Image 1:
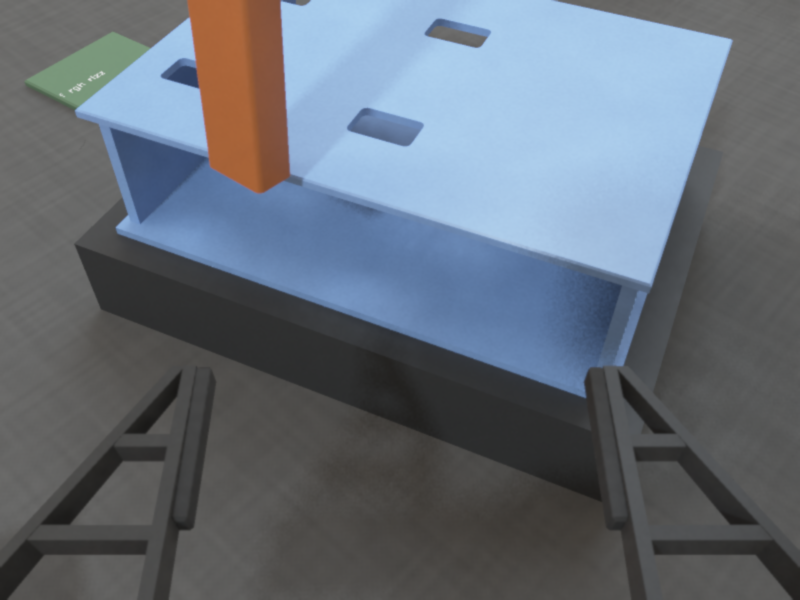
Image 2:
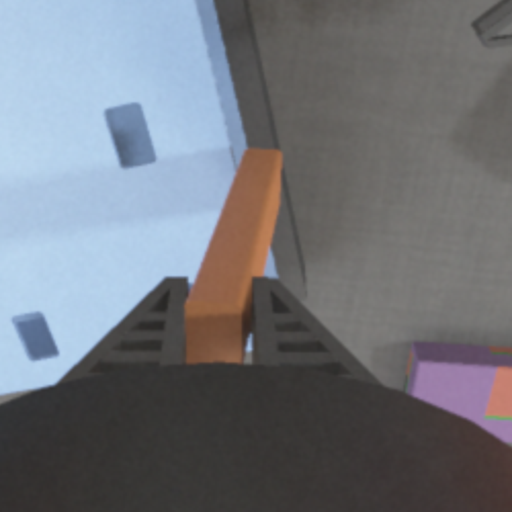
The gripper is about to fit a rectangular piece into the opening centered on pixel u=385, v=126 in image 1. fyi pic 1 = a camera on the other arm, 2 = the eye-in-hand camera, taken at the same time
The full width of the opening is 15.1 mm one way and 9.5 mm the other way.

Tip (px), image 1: (250, 170)
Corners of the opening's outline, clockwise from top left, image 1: (363, 106), (426, 123), (408, 148), (344, 129)
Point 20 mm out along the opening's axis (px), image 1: (384, 42)
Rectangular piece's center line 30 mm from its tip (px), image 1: (235, 23)
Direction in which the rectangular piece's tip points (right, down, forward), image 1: [-0.05, 0.72, 0.69]
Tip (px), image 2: (261, 178)
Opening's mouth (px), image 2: (130, 136)
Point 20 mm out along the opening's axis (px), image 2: (115, 163)
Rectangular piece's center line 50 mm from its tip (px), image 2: (233, 274)
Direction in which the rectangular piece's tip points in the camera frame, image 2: [0.14, -0.51, 0.84]
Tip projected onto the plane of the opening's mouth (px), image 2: (261, 173)
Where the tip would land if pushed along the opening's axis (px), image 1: (252, 185)
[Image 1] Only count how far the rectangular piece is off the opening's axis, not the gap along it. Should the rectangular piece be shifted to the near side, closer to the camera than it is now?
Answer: No
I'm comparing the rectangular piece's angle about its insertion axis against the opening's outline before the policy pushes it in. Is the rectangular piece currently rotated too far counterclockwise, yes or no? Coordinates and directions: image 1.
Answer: No.
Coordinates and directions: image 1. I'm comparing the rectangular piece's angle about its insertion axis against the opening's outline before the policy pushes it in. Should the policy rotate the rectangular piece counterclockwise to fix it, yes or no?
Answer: Yes.
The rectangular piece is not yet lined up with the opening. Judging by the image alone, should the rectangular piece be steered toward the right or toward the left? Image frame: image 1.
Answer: Toward the right
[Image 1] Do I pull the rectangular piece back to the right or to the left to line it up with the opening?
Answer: right
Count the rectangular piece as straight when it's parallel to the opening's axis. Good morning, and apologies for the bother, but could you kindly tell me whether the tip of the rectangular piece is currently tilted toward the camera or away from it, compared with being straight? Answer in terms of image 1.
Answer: Toward
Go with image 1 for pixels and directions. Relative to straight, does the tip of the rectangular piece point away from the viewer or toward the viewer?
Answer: toward
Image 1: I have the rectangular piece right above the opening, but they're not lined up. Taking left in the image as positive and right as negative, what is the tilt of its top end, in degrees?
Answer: -3°
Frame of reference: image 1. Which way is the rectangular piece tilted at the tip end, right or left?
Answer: Left
